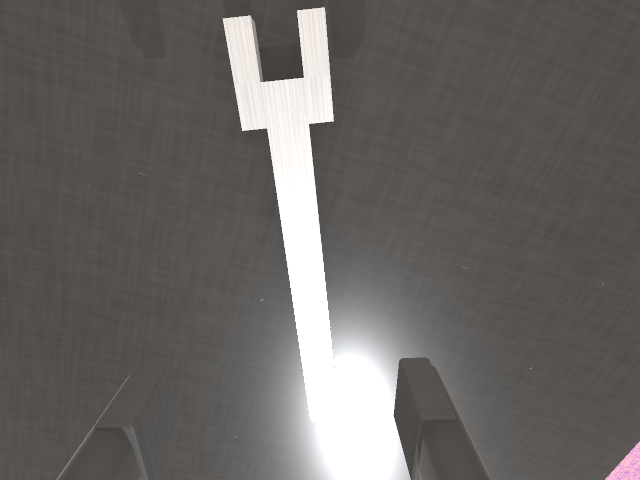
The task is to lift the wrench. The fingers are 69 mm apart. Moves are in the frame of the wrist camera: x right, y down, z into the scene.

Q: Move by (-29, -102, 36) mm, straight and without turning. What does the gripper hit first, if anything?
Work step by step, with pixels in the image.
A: Path of the gripper's tip: (286, 390) to (225, 109)
Height above the table: 88 mm to 17 mm
Nothing is in the way.
Answer: Nothing

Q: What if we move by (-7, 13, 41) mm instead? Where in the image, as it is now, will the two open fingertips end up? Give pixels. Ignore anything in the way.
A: (200, 380) and (359, 377)

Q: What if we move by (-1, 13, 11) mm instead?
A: (186, 417) and (385, 412)
